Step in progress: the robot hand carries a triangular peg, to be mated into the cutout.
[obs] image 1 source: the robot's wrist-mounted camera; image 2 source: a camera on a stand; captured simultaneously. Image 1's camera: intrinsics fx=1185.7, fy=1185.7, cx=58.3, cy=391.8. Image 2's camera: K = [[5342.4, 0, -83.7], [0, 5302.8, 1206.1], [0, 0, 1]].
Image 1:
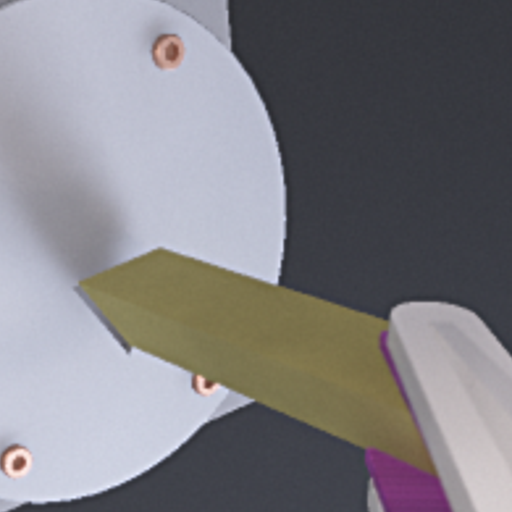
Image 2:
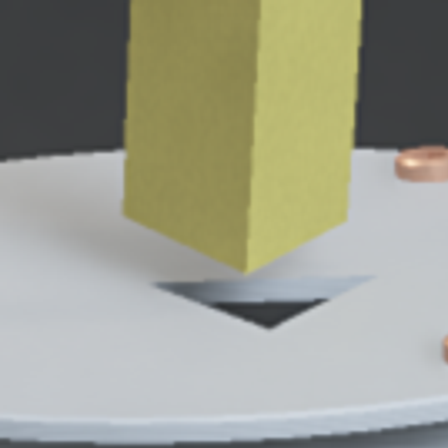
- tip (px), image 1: (123, 292)
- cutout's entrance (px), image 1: (121, 300)
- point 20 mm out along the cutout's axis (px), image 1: (188, 326)
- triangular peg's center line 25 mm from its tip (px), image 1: (219, 329)
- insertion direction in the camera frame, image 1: [-0.52, -0.29, 0.81]
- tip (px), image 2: (238, 236)
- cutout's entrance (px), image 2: (264, 295)
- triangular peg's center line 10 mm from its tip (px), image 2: (245, 116)
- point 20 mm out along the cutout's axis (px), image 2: (260, 50)
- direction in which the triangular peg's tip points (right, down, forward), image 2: [-0.02, 0.89, 0.45]
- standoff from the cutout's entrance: 4.2 mm
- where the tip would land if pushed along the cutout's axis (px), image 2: (239, 287)
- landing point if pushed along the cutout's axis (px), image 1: (110, 287)

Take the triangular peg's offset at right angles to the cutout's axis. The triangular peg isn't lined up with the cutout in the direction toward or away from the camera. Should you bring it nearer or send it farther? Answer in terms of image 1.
Farther

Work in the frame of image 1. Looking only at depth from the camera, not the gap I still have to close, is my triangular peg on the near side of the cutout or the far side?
It's on the near side.

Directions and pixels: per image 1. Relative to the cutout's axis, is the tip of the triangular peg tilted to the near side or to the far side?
near side

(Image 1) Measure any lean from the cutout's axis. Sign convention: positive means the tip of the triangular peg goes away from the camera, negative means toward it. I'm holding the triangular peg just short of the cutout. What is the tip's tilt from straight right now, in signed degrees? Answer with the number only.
-5

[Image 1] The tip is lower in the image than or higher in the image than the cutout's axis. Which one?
higher

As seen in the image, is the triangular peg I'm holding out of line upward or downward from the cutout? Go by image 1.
upward
